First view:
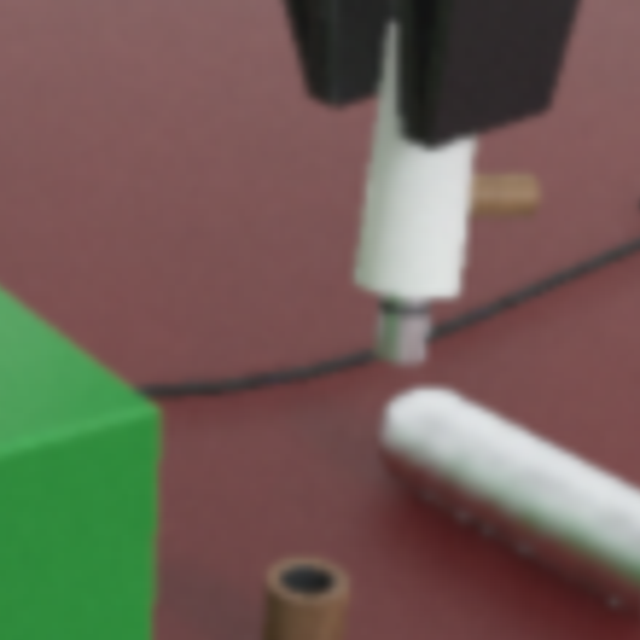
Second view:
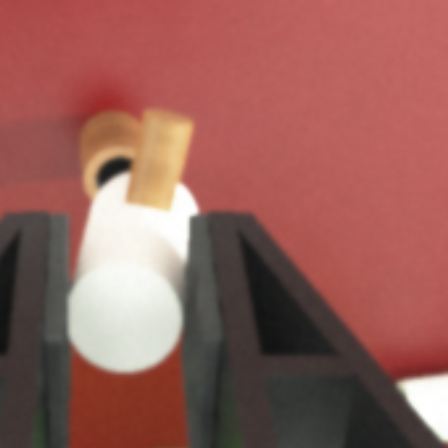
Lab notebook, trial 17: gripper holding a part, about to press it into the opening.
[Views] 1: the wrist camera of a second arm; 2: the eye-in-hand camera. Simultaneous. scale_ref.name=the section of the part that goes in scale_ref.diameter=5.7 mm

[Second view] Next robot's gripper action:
Tilt the part's tail end 7 deg to the right and 11 deg further from the camera, pivoting on its tip. Move the part 3 mm to the left and 9 mm further from the camera. Then push it straight in.
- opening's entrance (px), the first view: (307, 580)
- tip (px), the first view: (397, 357)
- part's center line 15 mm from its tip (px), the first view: (413, 225)
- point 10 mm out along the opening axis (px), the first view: (314, 507)
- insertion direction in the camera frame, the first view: [-0.05, 0.83, 0.56]
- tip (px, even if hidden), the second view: (148, 201)
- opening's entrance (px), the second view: (119, 178)
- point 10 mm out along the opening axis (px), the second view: (125, 210)
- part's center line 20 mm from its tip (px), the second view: (136, 257)
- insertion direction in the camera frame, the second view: [-0.07, -0.51, 0.86]
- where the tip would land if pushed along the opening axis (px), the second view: (127, 114)
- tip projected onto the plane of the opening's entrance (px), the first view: (376, 563)
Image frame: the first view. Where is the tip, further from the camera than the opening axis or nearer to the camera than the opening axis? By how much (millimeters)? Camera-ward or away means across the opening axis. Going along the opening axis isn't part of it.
further, 5 mm
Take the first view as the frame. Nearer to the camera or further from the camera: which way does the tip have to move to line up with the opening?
nearer
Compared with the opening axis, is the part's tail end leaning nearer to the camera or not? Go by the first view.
no
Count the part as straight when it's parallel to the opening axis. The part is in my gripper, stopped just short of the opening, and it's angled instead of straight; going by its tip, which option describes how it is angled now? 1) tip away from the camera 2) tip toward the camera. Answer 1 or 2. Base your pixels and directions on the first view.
2
